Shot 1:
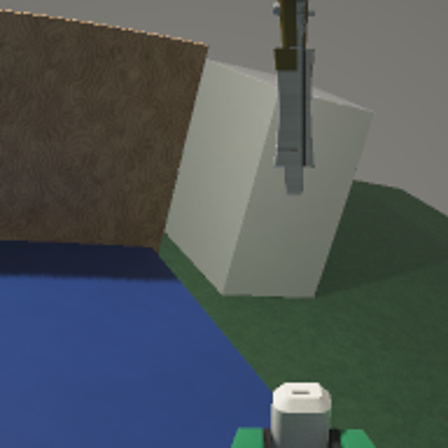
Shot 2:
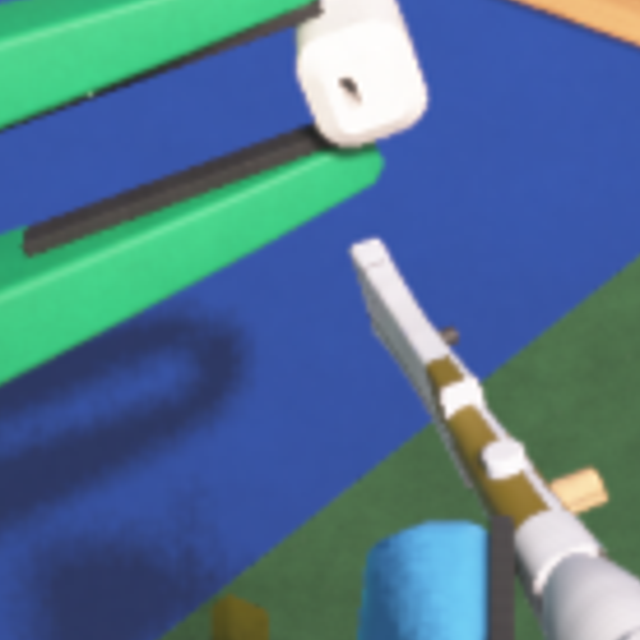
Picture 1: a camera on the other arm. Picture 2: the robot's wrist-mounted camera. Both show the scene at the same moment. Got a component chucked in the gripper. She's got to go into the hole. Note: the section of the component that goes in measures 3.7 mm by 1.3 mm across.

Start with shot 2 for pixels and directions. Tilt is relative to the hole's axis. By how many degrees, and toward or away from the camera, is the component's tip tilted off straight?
2 degrees, away from the camera.
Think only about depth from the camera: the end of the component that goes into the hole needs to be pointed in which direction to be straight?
Toward the camera
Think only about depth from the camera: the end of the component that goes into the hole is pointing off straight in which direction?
Away from the camera
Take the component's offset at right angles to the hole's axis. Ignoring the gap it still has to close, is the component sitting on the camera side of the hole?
Yes
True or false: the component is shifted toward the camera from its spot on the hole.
True
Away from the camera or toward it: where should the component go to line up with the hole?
Away from it
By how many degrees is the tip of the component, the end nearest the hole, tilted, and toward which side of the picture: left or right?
11° to the left
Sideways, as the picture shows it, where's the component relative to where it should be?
Too far left
